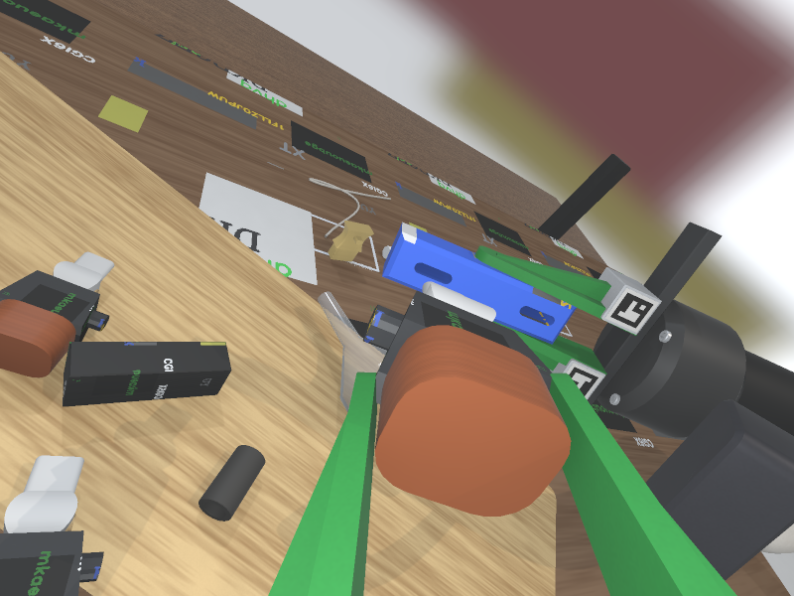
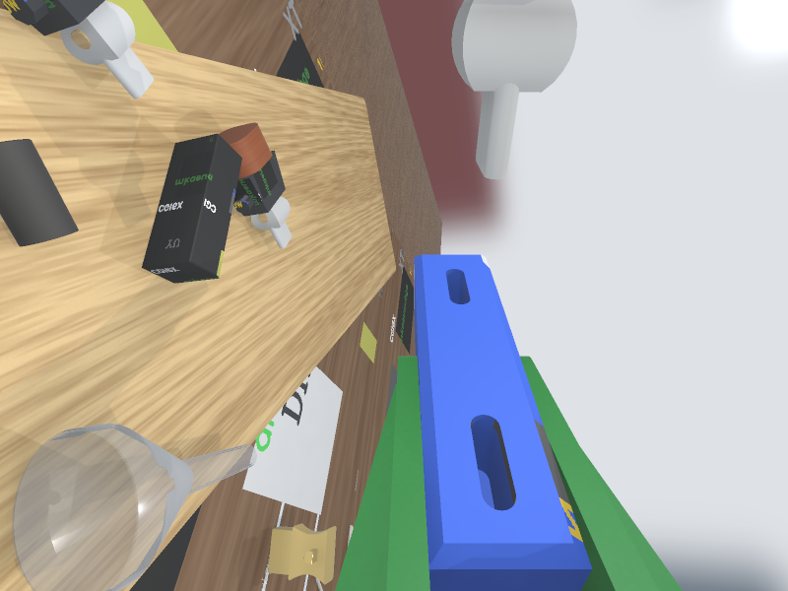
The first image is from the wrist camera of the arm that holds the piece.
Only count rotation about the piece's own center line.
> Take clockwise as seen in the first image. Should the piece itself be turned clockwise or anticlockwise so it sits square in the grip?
anticlockwise
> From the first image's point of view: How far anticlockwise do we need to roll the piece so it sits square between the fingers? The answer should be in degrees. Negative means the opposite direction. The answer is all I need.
23
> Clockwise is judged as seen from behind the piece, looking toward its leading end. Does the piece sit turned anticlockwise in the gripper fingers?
no
